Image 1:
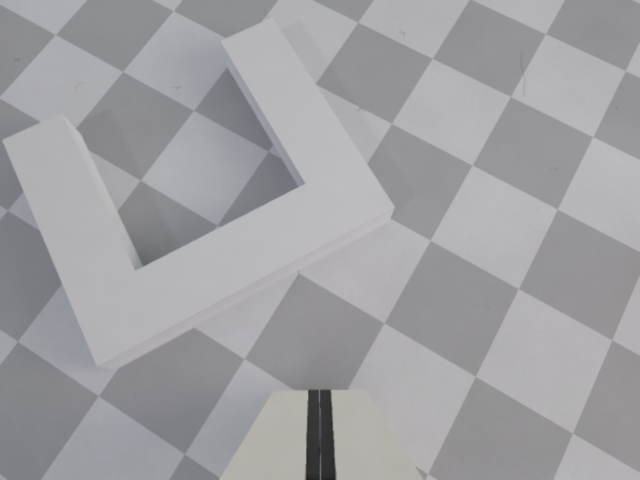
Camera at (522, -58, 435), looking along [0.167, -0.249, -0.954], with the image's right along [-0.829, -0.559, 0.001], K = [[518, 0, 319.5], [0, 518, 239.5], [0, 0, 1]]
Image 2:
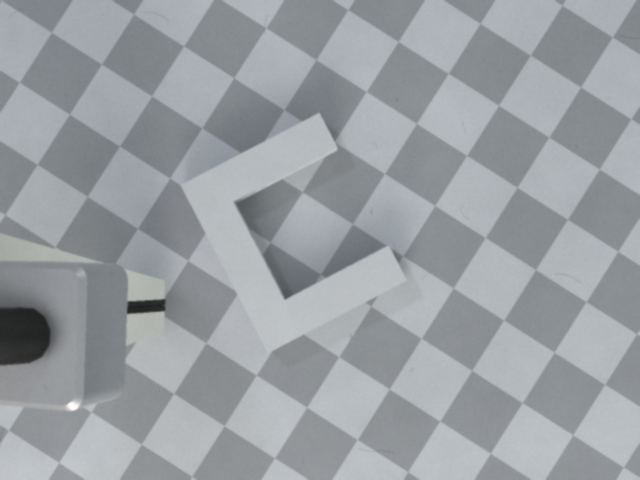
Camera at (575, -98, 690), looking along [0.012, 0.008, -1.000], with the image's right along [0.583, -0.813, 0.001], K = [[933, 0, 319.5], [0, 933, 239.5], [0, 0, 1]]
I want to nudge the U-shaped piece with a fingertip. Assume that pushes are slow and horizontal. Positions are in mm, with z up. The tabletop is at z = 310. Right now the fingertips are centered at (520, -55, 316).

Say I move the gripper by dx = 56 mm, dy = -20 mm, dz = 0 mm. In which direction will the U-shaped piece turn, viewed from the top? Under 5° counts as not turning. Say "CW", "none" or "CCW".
CW

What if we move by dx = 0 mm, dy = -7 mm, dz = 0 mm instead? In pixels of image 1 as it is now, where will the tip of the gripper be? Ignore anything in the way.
(338, 392)

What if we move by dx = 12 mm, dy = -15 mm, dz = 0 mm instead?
(314, 331)

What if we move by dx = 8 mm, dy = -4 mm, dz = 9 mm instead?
(300, 381)
